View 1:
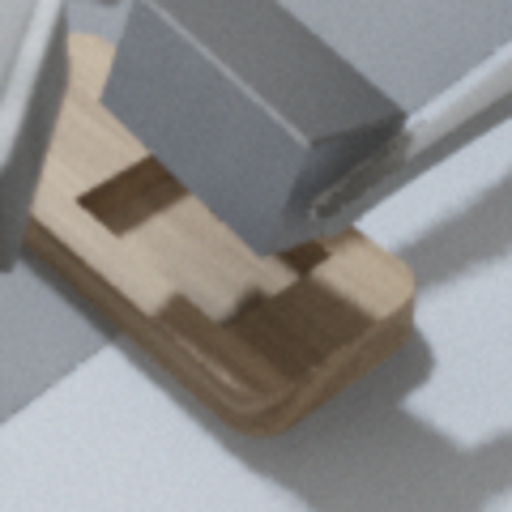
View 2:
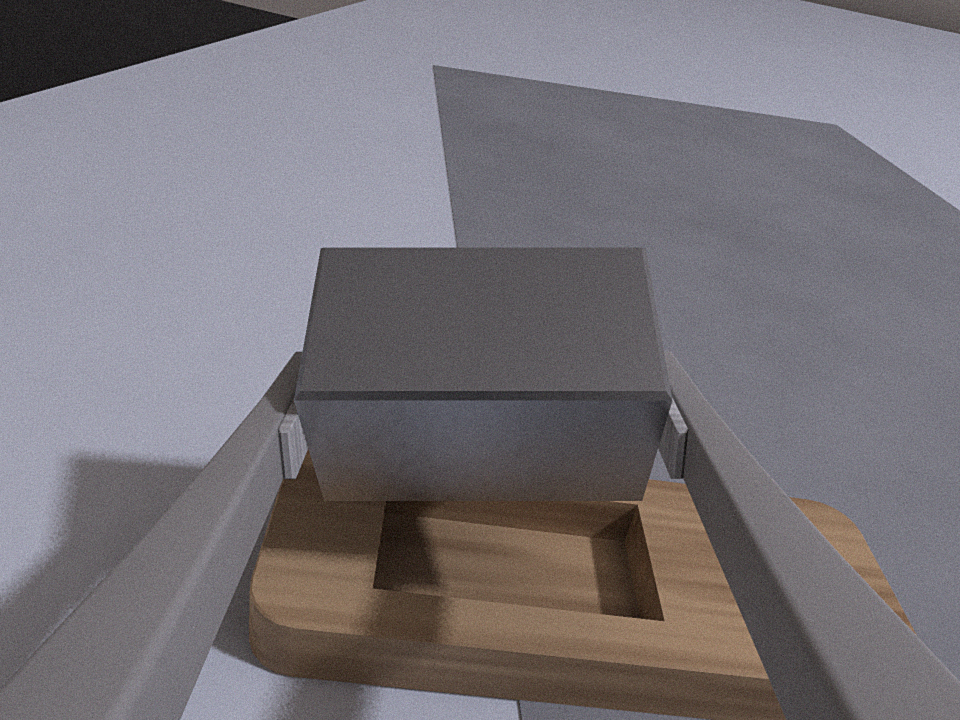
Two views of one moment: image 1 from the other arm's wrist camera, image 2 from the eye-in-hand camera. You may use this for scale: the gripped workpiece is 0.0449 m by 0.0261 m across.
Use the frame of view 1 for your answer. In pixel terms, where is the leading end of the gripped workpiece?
(227, 164)

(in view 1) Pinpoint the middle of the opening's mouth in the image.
(200, 227)

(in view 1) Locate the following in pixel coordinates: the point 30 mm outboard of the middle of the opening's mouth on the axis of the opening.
(192, 107)

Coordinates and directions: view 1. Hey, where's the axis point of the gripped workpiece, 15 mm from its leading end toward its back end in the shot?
(254, 99)

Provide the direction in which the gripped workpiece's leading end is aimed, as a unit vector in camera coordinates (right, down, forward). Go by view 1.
[-0.33, 0.80, 0.50]

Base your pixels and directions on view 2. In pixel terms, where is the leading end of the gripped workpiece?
(483, 427)

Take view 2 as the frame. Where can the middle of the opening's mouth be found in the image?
(517, 542)

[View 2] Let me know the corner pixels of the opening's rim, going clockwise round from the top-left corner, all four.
(389, 473), (637, 504), (664, 621), (372, 588)

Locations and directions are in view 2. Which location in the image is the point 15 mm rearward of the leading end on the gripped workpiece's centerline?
(483, 365)

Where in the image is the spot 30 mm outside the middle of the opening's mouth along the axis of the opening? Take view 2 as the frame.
(554, 396)

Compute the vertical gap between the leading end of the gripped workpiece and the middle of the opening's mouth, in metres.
0.0226

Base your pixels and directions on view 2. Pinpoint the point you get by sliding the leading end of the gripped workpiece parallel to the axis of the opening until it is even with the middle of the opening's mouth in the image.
(461, 535)

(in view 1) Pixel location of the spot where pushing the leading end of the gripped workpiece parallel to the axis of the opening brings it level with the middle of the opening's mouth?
(232, 253)

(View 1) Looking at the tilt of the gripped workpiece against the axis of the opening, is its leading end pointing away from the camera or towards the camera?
Towards

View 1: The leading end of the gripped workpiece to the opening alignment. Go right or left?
Left

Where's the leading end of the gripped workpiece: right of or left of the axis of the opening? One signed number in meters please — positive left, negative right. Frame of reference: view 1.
-0.0058

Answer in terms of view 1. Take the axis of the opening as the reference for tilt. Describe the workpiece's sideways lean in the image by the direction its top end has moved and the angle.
Right, 20.4°

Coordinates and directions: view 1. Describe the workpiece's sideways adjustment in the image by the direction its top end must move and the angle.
Left, 20.4°

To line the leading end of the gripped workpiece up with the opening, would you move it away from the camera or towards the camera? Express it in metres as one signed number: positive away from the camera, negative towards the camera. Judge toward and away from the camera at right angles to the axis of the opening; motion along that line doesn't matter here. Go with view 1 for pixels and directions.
0.0076

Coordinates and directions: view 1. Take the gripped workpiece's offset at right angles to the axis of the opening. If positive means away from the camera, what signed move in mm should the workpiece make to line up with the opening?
+7.6 mm

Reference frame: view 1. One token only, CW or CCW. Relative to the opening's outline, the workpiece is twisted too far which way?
CCW

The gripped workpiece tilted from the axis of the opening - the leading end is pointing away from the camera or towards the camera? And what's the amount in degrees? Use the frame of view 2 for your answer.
20.2° away

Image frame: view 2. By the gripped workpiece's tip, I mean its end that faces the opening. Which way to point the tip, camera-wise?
Toward the camera.
